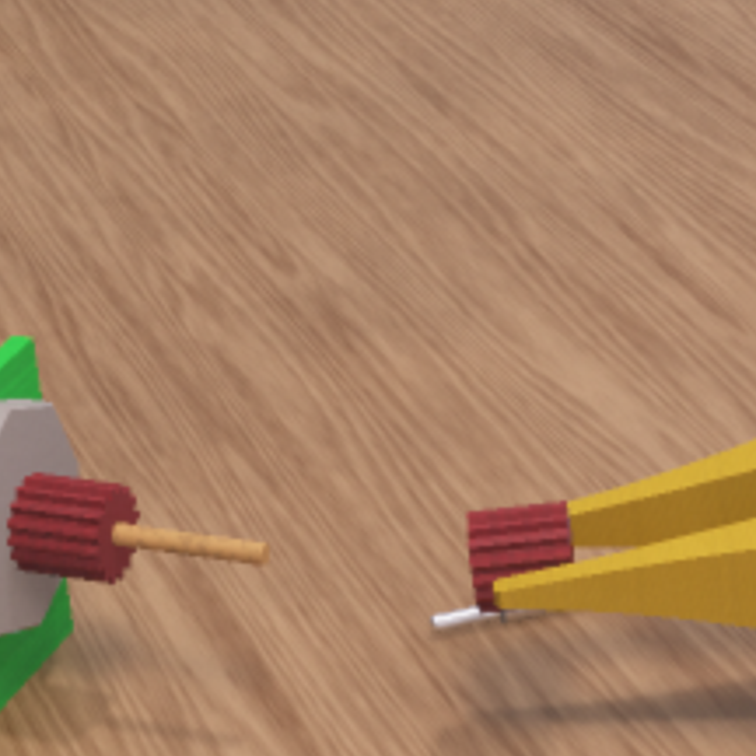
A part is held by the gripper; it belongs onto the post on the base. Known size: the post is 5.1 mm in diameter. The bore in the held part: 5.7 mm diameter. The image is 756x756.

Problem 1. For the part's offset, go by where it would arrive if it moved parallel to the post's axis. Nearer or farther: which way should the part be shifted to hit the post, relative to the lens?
Nearer
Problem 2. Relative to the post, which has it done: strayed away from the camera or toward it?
away
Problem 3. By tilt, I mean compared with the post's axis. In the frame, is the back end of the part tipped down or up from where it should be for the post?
up
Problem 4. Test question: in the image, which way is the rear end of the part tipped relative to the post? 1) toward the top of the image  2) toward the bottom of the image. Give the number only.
1
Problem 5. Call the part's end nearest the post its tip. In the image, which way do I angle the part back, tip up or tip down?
Tip up
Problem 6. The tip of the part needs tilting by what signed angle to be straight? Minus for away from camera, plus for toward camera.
-14°
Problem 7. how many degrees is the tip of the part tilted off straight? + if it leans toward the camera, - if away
+14°
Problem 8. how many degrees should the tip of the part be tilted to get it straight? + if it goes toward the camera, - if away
-14°
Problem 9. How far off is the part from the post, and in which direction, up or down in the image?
4.5 mm up
